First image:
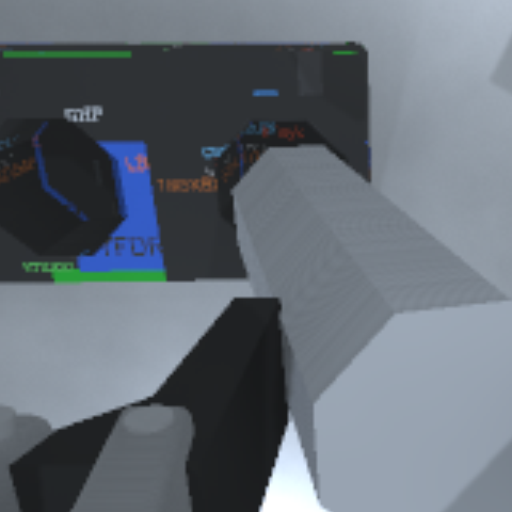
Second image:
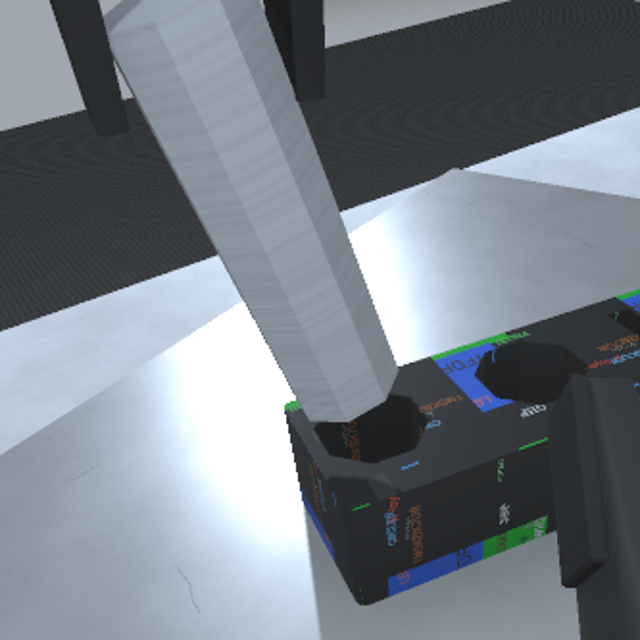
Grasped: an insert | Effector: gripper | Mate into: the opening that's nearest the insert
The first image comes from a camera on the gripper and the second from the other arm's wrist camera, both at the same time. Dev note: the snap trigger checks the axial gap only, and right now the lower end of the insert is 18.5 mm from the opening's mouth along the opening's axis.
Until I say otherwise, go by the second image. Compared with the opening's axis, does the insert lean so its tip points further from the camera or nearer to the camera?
Further

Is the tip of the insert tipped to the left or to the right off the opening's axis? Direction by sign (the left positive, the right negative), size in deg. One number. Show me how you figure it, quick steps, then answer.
Tip at (346, 383)
50 mm back along its center line: (289, 259)
If it were straight, that would be at (328, 241)
The difference has a component of 40.5 px to the left
At about 3.47 px/mm, that's 40.5 / 3.47 = 11.7 mm
Its tail end leans asin(11.7 / 50) = 14° that way, so its tip points to the right
So: -14

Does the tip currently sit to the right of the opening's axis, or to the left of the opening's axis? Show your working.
Tip at (346, 383), opening at (371, 425)
Gap along the axis ≈ 18.5 mm
Pushed straight in, it lands at (351, 427)
Its miss has a component of 19.9 px to the left
Scale that way ≈ 2.85 px/mm
Offset = 19.9 / 2.85 = 7.0 mm
So: Left
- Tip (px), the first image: (300, 211)
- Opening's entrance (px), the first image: (282, 187)
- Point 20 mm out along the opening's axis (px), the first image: (273, 204)
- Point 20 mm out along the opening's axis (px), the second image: (366, 377)
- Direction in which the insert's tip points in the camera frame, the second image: [0.32, 0.63, 0.70]
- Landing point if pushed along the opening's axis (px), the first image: (306, 195)
